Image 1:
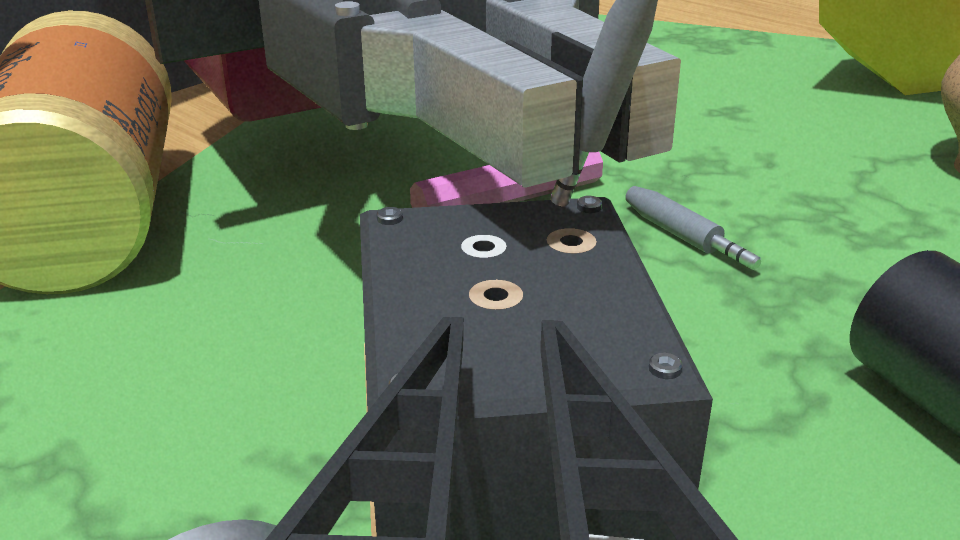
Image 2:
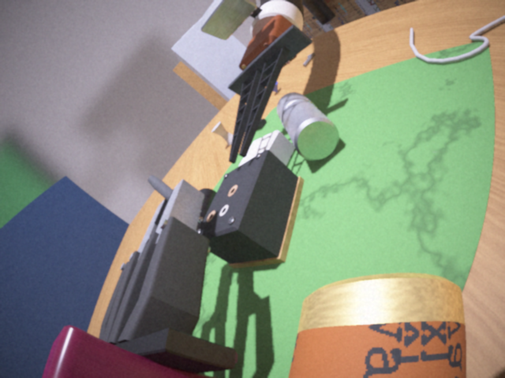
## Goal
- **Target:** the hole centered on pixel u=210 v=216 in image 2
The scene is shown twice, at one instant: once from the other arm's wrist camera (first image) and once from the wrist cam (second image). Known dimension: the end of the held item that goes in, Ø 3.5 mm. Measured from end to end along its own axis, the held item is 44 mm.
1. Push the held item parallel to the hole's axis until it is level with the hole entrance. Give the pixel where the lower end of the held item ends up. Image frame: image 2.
[207, 225]
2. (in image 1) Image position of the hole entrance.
[571, 240]
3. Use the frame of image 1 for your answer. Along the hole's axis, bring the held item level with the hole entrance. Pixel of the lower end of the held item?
[557, 221]
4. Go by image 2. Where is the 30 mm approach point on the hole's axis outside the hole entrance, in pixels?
[173, 189]
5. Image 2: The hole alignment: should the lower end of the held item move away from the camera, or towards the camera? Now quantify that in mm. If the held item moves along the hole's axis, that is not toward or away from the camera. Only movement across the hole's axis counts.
away, 4.2 mm
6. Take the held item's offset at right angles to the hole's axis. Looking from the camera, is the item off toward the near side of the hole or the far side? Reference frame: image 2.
Near side
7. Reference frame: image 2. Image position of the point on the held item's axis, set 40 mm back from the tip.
[154, 181]
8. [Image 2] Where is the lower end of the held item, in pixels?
[202, 221]
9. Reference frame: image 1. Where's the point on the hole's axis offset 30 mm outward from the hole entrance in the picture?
[580, 78]
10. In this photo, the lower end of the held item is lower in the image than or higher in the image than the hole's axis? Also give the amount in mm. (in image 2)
lower, 5.9 mm
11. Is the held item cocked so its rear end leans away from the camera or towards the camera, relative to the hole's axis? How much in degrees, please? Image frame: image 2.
away, 17°
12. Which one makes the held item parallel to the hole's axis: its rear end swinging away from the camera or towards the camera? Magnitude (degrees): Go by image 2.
towards, 17°
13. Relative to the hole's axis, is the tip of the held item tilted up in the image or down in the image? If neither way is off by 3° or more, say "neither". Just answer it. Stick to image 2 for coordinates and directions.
down
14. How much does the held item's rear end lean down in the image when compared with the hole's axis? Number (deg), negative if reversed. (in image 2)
-4
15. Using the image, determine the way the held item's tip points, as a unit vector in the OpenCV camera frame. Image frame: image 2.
[0.77, 0.63, 0.11]
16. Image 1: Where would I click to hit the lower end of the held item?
[558, 202]
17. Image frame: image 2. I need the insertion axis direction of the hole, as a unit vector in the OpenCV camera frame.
[0.70, 0.59, 0.41]
